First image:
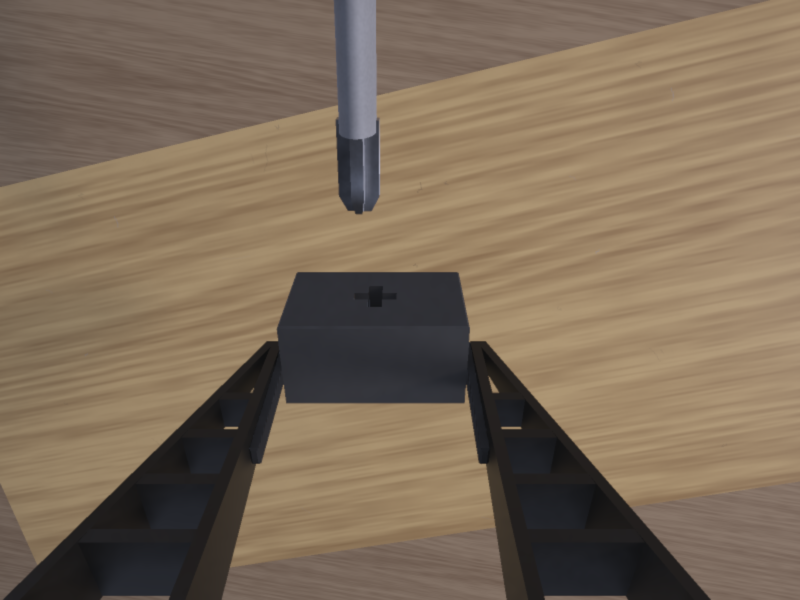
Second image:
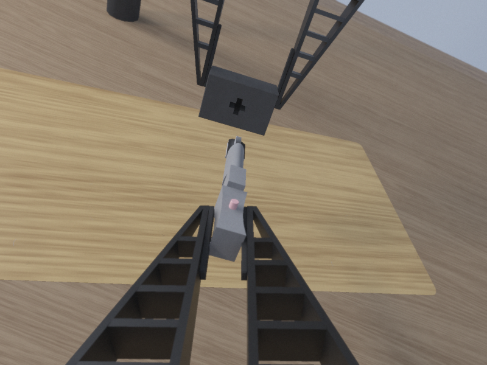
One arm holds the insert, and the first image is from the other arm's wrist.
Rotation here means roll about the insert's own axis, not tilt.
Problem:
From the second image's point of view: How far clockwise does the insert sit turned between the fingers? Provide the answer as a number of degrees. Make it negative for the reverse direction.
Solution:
18
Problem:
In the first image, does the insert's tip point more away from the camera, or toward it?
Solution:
away
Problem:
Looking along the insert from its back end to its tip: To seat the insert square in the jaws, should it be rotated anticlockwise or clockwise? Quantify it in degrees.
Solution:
anticlockwise, 18 degrees
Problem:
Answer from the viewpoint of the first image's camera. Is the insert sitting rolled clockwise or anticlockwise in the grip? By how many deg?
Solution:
clockwise, 18 degrees
